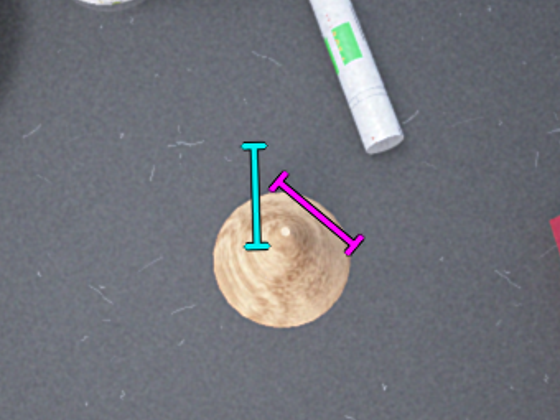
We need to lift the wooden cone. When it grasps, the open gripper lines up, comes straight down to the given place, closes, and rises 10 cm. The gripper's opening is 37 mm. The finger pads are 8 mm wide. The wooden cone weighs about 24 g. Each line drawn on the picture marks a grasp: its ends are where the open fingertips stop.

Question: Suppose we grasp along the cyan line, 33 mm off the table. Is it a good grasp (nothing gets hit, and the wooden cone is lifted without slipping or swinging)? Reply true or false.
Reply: false
